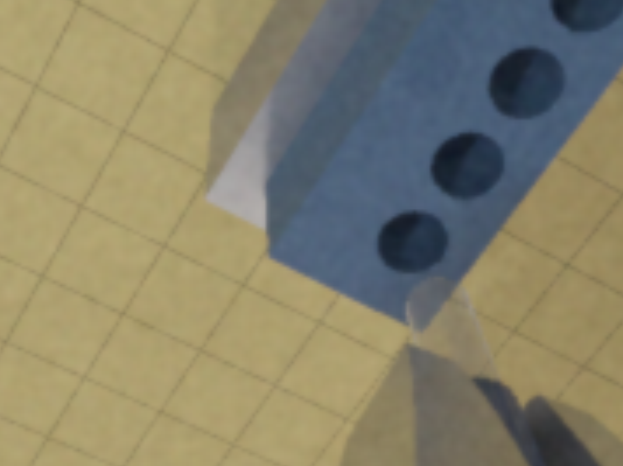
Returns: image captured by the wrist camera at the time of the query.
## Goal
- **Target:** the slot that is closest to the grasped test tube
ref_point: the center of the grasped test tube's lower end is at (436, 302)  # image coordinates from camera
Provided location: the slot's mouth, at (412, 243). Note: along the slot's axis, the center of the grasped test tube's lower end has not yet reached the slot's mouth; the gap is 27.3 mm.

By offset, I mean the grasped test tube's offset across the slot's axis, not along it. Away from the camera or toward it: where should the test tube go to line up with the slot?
Away from it
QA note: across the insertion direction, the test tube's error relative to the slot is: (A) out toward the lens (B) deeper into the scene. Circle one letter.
A
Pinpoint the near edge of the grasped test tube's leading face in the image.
(428, 278)
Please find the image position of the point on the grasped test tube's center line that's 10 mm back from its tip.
(449, 341)
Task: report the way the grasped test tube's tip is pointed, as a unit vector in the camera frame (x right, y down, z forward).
[-0.01, -0.42, 0.91]
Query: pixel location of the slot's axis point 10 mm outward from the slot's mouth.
(422, 273)
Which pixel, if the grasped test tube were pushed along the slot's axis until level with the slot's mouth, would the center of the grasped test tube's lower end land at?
(407, 215)
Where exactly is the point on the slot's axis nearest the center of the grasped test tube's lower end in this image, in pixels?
(441, 333)
